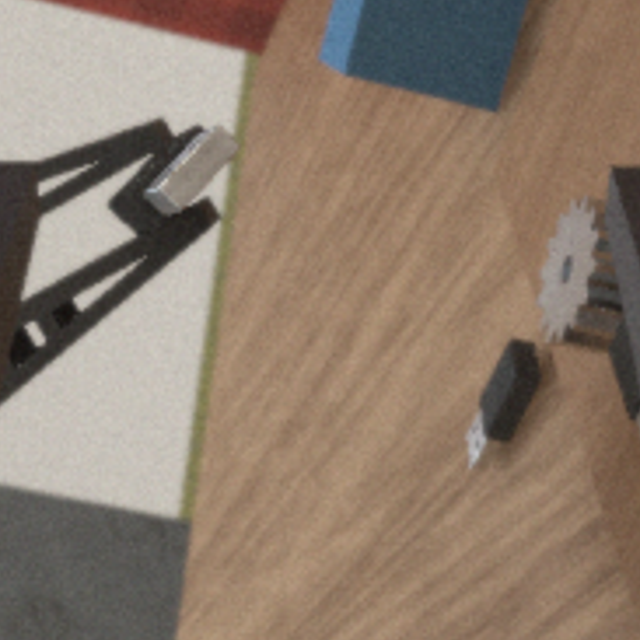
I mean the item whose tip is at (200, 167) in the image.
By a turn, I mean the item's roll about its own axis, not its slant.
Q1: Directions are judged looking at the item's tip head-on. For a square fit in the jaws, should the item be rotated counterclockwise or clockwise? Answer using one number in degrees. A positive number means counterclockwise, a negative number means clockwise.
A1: -16

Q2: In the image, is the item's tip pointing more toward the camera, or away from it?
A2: Toward

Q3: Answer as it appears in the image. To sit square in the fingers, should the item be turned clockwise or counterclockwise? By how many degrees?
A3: Clockwise, 16°

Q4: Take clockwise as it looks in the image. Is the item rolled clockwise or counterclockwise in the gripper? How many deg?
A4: Counterclockwise, 16°
